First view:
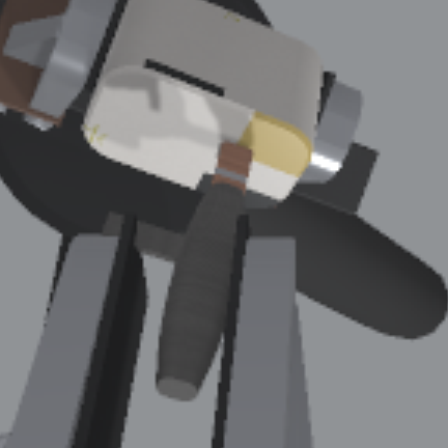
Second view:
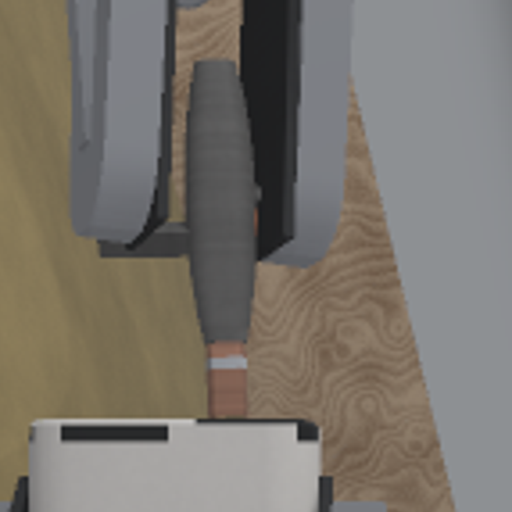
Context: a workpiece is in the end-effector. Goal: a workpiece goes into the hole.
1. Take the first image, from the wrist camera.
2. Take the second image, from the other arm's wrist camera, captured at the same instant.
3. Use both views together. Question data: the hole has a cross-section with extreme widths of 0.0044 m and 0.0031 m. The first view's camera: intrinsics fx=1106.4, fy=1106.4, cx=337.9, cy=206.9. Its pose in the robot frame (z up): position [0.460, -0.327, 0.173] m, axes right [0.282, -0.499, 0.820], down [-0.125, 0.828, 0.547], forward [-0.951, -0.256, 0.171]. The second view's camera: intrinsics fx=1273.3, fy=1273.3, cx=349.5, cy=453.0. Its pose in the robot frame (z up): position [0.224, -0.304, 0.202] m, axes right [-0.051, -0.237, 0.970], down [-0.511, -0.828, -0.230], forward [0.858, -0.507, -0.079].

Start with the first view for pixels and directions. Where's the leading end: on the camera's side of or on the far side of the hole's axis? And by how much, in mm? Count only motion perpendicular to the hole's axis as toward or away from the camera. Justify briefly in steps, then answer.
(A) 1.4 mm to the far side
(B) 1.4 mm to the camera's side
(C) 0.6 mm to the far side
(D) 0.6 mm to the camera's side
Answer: The first view: leading end at [236, 152], hole at [232, 155]
The second view: leading end at [228, 416], hole at [227, 423]
Let g be the gap along the axis, d the offset away from the first view's camera, and s the offset to the right in the first view
s ≈ 0.3 mm
In the first view it looks -0.5 mm out along the axis: 0.71 g + 0.7 d = -0.5
In the second view it looks 0.6 mm out along the axis: 1.0 g + 0.05 d - 0.01 s = 0.6
Solving: g = 0.7 mm, d = -1.4 mm
So: B

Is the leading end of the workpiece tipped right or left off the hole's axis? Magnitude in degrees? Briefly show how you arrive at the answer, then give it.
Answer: Leading end at [236, 152]
30 mm back along its center line: [185, 355]
If it were straight, that would be at [196, 358]
The difference has a component of 11.6 px left
At about 9.92 px/mm, that's 11.6 / 9.92 = 1.2 mm
Its rear end leans asin(1.2 / 30) = 2° that way, so its leading end points right
So: 2° right

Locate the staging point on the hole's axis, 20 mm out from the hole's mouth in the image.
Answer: [208, 284]

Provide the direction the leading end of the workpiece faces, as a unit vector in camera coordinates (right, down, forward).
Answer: [0.11, -0.72, 0.69]

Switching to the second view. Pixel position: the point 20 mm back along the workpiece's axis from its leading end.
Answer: [220, 210]

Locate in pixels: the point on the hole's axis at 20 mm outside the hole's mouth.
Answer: [228, 214]

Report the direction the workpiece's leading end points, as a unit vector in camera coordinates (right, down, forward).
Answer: [0.04, 1.00, -0.02]

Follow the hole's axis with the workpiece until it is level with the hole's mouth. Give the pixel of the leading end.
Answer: [228, 423]

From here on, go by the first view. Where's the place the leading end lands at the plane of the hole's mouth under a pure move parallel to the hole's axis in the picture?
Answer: [236, 148]

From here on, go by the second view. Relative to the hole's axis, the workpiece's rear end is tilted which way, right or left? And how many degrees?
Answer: 2° left

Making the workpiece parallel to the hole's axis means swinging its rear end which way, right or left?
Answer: Right
